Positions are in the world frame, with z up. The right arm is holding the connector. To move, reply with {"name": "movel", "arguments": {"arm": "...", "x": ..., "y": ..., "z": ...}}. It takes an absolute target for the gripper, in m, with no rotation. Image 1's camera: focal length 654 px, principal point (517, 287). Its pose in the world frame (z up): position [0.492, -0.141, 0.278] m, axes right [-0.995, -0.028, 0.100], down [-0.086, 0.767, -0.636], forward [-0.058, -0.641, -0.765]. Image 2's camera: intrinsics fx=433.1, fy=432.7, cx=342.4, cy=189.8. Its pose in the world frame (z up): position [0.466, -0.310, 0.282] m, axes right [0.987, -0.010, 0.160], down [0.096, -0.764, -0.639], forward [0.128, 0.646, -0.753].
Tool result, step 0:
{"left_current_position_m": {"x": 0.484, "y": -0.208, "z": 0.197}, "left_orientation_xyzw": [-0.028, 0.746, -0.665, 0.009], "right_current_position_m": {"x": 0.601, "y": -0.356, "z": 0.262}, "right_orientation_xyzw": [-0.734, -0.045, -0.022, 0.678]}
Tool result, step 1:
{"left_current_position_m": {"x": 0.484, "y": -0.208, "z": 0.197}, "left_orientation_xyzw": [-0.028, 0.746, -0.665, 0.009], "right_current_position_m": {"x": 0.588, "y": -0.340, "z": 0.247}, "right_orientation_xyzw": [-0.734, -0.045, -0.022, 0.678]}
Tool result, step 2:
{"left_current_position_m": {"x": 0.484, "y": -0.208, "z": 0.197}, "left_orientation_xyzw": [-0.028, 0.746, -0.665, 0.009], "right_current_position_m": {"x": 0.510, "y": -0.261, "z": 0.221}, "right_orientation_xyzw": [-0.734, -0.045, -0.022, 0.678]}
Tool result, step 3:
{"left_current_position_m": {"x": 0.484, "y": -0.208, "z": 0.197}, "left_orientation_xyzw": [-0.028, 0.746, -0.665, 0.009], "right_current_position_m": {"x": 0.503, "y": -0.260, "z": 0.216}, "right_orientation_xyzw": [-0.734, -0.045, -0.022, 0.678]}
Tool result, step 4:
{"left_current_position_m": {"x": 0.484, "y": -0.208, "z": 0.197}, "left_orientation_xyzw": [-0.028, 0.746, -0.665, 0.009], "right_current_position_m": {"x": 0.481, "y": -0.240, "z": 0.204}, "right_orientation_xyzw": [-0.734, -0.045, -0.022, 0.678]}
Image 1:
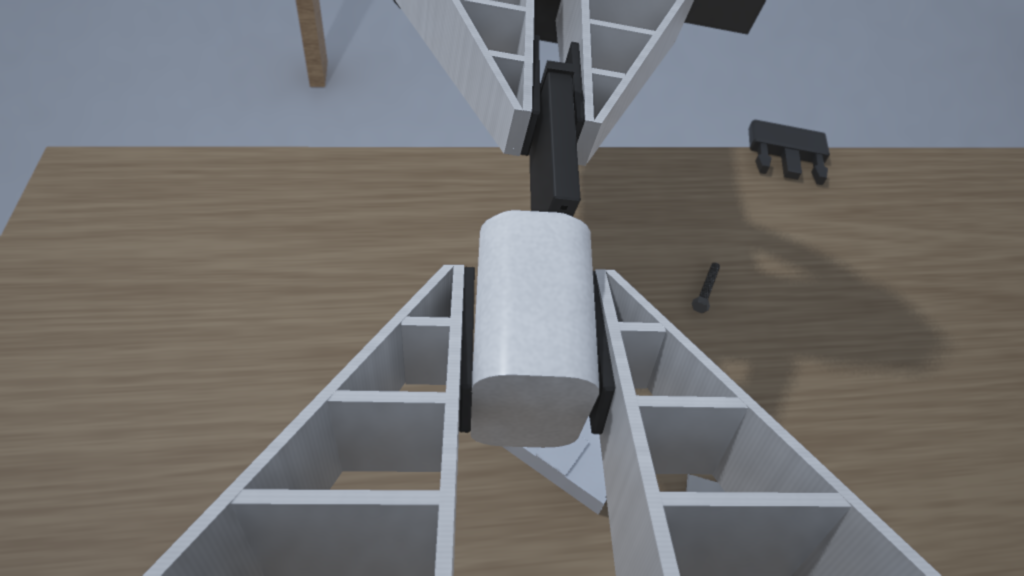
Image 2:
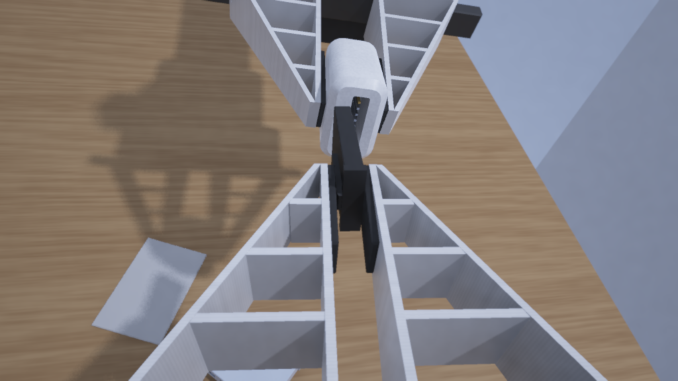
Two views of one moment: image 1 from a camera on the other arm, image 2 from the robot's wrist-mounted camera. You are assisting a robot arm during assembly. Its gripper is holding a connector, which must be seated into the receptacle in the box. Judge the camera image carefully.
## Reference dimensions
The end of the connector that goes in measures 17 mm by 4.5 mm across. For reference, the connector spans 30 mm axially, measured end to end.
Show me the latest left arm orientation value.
[-0.028, 0.746, -0.665, 0.009]
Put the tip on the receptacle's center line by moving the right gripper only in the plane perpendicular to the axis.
{"name": "movel", "arguments": {"arm": "right", "x": 0.486, "y": -0.240, "z": 0.204}}
